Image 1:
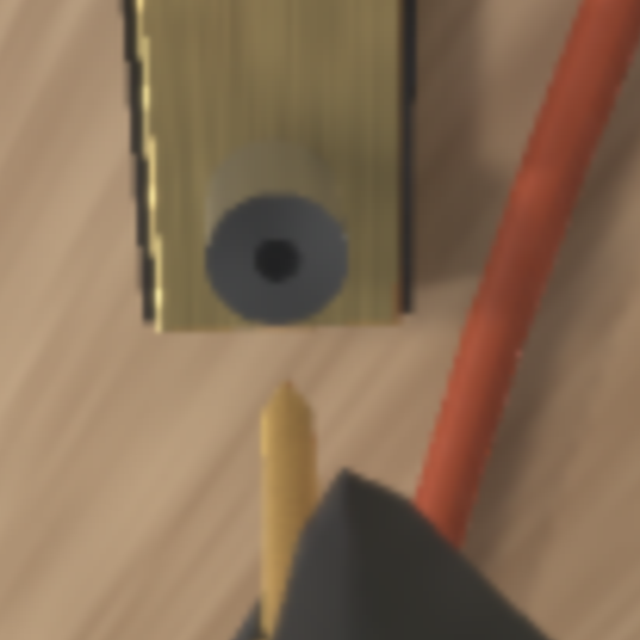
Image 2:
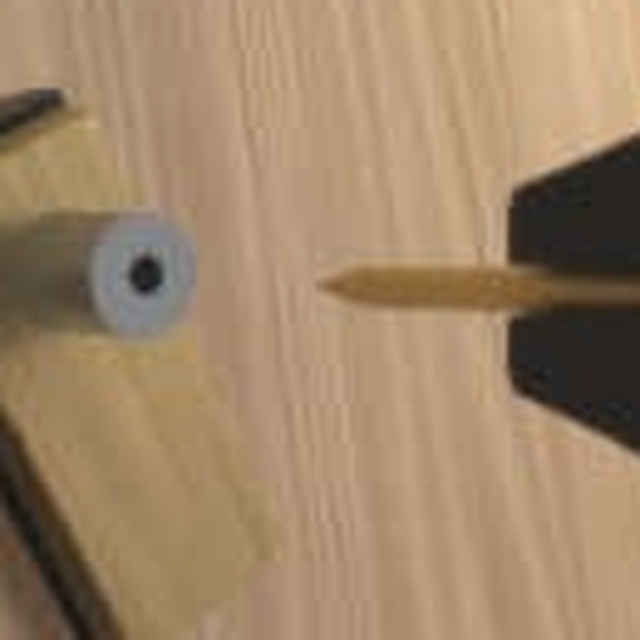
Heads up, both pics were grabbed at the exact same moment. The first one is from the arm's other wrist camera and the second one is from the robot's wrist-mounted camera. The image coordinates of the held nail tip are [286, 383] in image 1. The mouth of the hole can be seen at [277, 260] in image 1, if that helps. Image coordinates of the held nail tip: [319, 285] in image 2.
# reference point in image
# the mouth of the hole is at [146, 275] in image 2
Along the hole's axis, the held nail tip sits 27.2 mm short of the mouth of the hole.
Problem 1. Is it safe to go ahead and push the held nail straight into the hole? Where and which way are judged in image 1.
Yes. It's lined up and straight, so push it straight in.
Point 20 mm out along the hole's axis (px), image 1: [283, 346]
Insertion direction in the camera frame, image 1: [-0.01, -0.47, 0.88]
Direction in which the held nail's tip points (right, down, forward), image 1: [0.00, -0.50, 0.87]
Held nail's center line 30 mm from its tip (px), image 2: [562, 289]
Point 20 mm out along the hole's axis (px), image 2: [270, 282]
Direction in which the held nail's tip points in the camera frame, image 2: [-0.81, 0.00, 0.59]
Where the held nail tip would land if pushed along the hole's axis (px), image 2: [145, 275]
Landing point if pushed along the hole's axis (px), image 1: [277, 260]
